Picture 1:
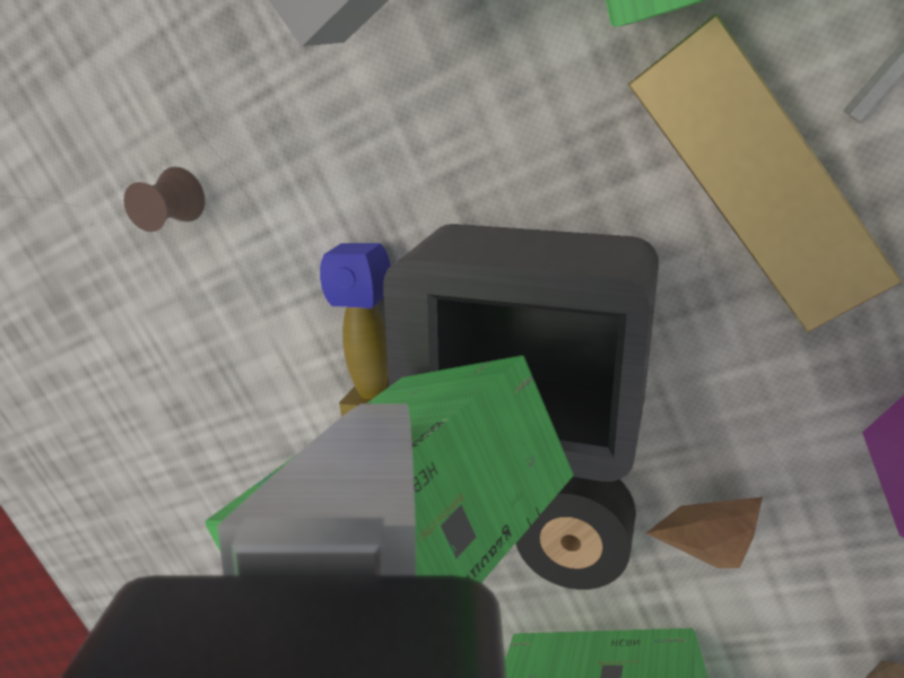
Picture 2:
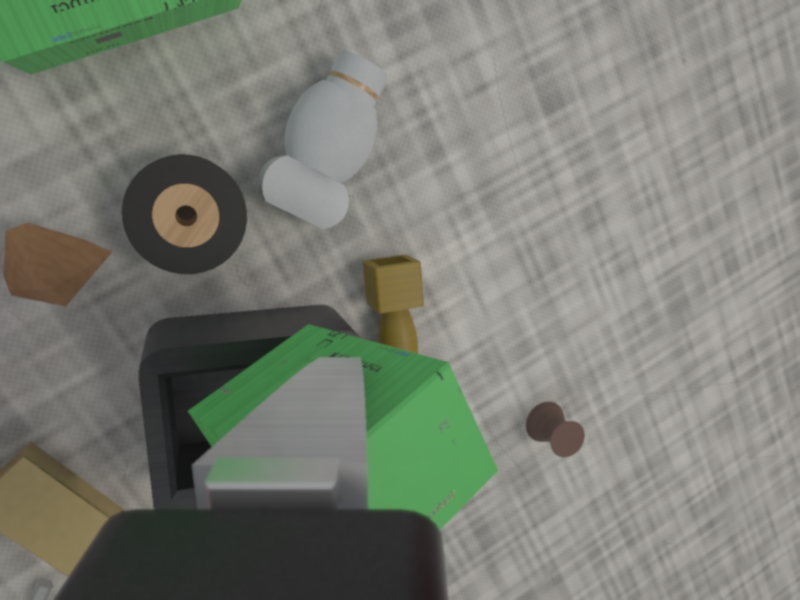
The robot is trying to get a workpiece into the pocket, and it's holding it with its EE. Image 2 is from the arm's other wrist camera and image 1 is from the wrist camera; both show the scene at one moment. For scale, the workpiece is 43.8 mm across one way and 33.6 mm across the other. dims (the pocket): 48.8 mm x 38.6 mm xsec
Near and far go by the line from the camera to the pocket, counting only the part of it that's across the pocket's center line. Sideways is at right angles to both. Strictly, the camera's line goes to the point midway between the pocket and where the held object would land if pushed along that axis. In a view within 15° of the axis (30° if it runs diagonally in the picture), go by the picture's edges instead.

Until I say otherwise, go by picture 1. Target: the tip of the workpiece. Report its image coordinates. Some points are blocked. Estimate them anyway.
[484, 421]

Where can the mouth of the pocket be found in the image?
[521, 376]

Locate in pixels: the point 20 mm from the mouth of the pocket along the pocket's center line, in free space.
[503, 412]

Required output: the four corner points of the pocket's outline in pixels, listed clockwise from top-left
[434, 301], [618, 320], [607, 451], [437, 425]

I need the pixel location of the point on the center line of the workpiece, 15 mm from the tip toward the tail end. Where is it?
[451, 451]

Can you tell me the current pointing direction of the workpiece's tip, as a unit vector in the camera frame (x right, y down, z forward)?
[0.58, -0.42, 0.70]

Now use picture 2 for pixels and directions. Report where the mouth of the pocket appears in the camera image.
[251, 426]

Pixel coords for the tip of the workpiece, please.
[276, 408]

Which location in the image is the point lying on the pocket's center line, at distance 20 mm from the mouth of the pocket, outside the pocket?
[257, 454]

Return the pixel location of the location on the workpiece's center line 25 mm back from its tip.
[315, 429]

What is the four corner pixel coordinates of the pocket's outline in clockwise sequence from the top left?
[165, 379], [323, 361], [328, 469], [177, 494]

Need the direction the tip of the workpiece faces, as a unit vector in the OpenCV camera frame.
[-0.58, -0.09, 0.81]

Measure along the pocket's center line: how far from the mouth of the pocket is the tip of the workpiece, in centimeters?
1.03 cm

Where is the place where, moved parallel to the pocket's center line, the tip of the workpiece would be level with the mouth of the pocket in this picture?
[272, 396]

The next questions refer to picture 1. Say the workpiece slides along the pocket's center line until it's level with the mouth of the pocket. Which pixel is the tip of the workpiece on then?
[494, 403]

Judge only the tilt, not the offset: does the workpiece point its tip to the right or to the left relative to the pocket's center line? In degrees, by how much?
14.2° right

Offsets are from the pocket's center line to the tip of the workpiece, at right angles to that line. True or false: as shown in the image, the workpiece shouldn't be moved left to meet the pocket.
True

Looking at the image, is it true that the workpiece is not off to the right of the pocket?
Yes

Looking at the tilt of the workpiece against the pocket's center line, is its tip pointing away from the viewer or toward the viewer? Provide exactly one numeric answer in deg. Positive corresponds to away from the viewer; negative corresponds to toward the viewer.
-12.2

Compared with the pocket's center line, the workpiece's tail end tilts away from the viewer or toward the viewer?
away

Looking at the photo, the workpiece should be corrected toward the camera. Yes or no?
Yes

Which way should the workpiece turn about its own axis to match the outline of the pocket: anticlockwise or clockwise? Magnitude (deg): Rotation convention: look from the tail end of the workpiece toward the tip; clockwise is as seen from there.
25.1° clockwise

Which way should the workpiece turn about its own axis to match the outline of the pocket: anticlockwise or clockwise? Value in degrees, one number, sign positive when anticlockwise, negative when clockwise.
-25.1

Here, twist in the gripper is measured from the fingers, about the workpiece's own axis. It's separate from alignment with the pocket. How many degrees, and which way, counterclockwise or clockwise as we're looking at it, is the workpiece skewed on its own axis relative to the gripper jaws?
21.9 degrees counterclockwise

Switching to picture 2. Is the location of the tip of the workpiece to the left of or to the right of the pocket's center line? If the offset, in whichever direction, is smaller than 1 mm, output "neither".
right

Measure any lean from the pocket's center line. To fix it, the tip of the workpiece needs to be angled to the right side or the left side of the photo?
It needs to be angled to the right side.

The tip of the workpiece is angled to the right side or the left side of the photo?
It is angled to the left side.
